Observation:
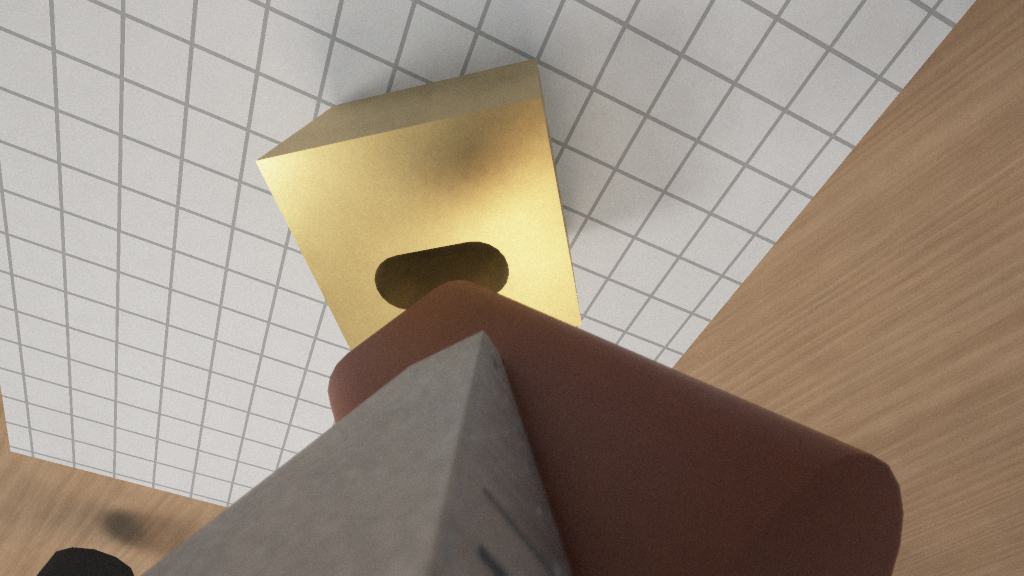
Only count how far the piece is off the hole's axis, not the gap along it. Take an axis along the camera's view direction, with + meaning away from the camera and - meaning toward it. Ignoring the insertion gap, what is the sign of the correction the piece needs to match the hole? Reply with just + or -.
+

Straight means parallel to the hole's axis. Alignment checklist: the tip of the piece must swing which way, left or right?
right

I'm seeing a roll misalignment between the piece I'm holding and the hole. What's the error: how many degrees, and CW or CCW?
16° CCW

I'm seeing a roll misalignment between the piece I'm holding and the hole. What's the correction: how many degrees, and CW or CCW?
16° CW

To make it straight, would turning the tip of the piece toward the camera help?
Yes

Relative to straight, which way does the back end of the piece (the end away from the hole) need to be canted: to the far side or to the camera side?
Far side

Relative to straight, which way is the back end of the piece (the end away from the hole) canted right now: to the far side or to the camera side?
Camera side
